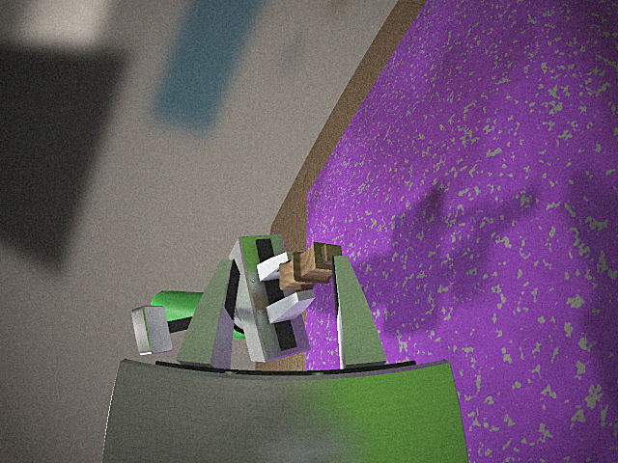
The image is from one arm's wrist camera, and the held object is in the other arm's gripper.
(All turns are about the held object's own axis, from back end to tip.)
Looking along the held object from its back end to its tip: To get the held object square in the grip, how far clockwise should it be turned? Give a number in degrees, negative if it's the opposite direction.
+12

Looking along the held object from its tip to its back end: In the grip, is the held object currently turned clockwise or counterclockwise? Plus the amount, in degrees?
Clockwise, 12 degrees

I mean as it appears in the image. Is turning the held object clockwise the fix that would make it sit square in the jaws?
No
